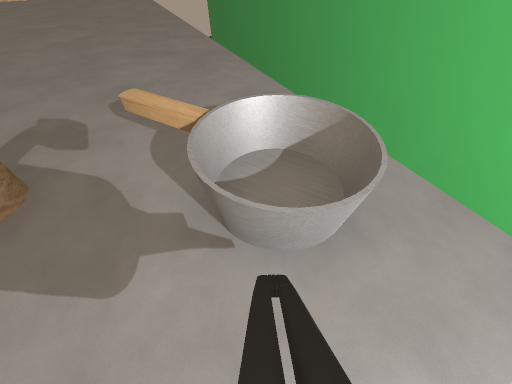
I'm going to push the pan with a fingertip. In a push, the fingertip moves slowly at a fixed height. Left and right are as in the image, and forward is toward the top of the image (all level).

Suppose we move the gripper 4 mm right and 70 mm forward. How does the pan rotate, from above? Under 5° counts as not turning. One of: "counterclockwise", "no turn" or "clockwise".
no turn

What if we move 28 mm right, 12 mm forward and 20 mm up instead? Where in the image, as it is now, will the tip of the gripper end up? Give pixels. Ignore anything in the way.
[325, 239]

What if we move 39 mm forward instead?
[268, 220]

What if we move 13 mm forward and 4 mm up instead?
[271, 252]

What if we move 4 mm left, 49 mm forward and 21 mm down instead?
[261, 225]

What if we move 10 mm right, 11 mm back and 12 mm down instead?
[288, 306]

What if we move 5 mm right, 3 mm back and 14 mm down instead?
[279, 291]

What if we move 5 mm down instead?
[271, 280]
